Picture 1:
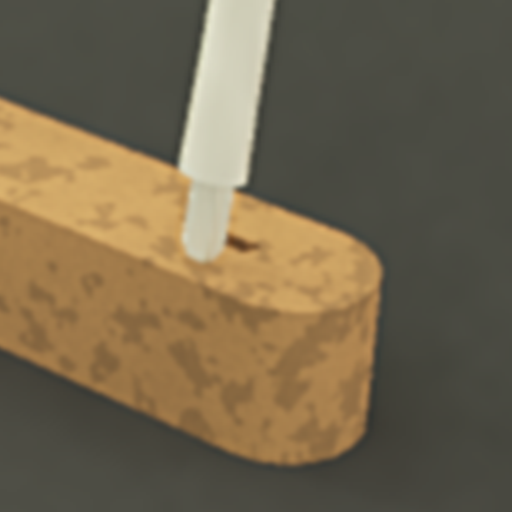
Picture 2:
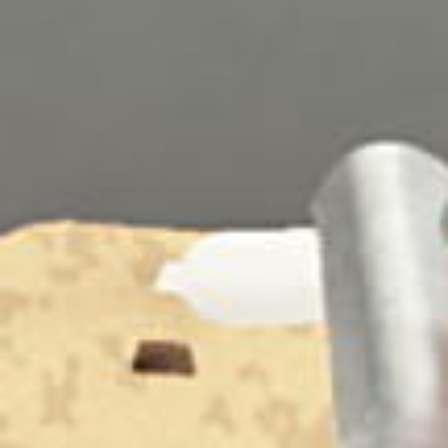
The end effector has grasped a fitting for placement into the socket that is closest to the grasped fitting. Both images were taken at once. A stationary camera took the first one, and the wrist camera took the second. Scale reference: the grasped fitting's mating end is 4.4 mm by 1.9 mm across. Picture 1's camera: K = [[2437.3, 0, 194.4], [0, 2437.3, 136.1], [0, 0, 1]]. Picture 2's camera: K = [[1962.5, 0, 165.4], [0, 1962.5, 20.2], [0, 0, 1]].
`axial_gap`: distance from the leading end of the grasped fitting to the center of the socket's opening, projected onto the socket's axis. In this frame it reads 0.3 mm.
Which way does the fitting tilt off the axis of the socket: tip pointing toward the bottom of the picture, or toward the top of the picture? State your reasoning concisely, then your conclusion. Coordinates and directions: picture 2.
Tip at (177,280)
20 mm back along its center line: (306,276)
If it were straight, that would be at (307,218)
The difference has a component of 53.2 px toward the bottom of the picture
At about 17.11 px/mm, that's 53.2 / 17.11 = 3.1 mm
Its tail end leans asin(3.1 / 20) = 9° that way, so its tip points toward the top of the picture
=> Up

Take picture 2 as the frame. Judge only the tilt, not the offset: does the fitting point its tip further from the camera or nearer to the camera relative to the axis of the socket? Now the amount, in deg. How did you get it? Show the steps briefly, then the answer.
Tip at (177,280)
20 mm back along its center line: (306,276)
If it were straight, that would be at (307,218)
The difference has a component of 21.5 px nearer to the camera
At about 14.82 px/mm, that's 21.5 / 14.82 = 1.5 mm
Its tail end leans asin(1.5 / 20) = 4° that way, so its tip points further from the camera
=> 4° further

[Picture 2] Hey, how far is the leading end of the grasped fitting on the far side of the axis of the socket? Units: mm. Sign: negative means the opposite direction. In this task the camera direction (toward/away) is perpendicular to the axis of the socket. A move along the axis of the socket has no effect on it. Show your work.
Picture 2: tip at (177,280), socket at (164,357)
Picture 1: tip at (198,257), socket at (235,242)
Let g be the gap along the axis, d the offset away from picture 2's camera, and s the offset downward in picture 2
s ≈ -4.4 mm
In picture 2 it looks 2.7 mm out along the axis: 0.41 g + 0.91 d + 0.04 s = 2.7
In picture 1 it looks -1.7 mm out along the axis: 0.87 g + 0.06 d + 0.49 s = -1.7
Solving: g = 0.3 mm, d = 3.0 mm
=> +3.0
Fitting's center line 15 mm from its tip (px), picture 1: (222,114)
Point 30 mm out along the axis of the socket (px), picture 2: (375,273)
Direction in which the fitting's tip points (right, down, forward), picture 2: [-0.38, 0.14, 0.92]
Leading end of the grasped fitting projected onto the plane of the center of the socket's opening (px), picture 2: (175,281)
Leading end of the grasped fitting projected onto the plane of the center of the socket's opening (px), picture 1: (198,259)
